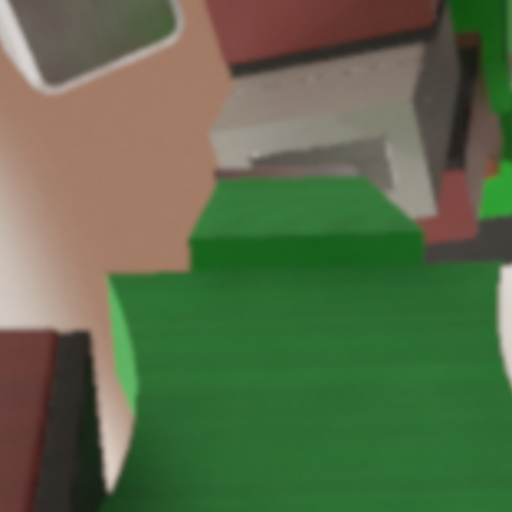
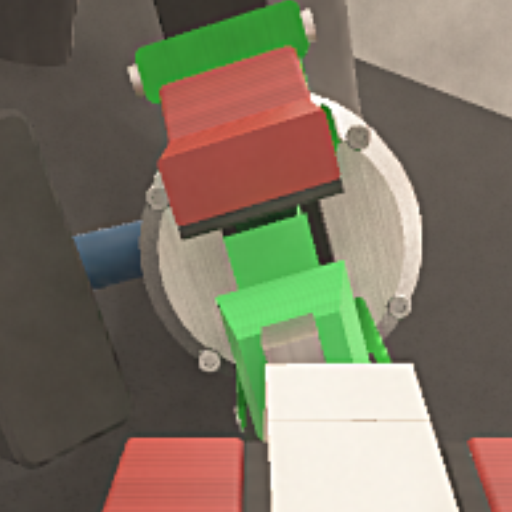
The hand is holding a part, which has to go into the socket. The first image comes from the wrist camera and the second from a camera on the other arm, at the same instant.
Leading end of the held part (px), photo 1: [283, 191]

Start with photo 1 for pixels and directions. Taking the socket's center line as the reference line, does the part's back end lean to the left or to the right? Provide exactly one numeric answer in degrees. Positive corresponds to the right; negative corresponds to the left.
+14

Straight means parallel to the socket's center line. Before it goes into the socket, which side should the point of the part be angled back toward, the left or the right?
It should be angled back toward the right.

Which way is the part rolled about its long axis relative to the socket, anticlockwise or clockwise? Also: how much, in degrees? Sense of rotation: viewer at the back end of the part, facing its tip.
Clockwise, 16°

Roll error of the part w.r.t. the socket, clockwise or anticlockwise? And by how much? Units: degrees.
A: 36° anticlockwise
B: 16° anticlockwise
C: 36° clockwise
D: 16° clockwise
D

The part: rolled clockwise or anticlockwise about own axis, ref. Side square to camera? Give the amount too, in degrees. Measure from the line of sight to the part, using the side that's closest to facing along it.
Clockwise, 9°
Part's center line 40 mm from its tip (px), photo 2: [293, 315]
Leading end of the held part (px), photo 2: [307, 403]
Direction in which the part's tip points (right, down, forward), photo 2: [-0.01, 0.33, -0.94]
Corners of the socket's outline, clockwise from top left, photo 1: [249, 158], [383, 136], [396, 190], [266, 209]
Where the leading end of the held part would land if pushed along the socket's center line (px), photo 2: [311, 438]
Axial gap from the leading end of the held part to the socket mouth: 5.6 mm
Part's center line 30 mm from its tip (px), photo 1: [317, 401]
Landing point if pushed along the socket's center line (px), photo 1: [295, 160]

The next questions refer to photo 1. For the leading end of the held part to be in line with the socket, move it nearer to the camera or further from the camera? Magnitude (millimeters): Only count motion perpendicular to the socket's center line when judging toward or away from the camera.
Further, 0.4 mm
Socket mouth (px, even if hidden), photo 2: [332, 458]
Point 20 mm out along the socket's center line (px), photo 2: [316, 347]

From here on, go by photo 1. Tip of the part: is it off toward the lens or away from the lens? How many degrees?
Away from the lens, 7°

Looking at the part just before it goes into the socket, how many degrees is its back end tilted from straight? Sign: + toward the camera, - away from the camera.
+7°
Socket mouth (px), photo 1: [322, 174]
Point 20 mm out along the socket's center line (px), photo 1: [281, 299]

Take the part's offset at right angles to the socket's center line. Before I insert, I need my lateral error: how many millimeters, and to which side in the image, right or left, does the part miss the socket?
2.9 mm, left

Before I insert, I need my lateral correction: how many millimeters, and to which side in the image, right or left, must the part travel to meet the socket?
2.9 mm, right
